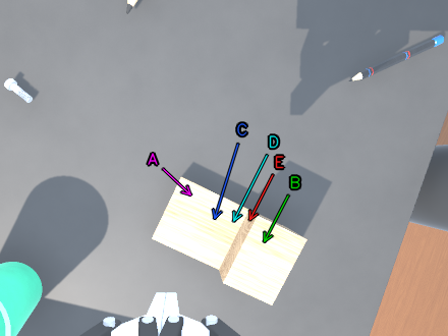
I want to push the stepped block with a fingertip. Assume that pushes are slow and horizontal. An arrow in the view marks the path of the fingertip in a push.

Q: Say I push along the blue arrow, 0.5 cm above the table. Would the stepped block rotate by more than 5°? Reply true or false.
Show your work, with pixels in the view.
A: The push goes from (238, 143) to (214, 218).
In the view, it goes mostly down.
The center of mass is at (239, 243).
The push's line passes left of the center of mass.
Pushing down, left of the center of mass, turns it counterclockwise.
Answer: true
